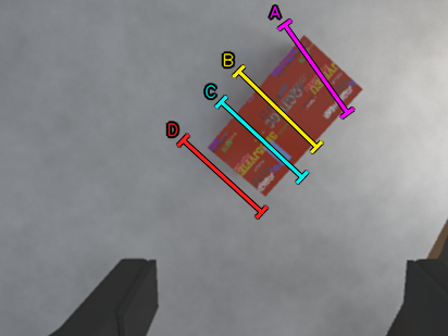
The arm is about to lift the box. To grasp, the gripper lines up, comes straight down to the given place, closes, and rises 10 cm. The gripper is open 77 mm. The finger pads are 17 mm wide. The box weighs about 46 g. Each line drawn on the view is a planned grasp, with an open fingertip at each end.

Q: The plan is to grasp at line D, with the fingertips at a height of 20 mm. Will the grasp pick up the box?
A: No.
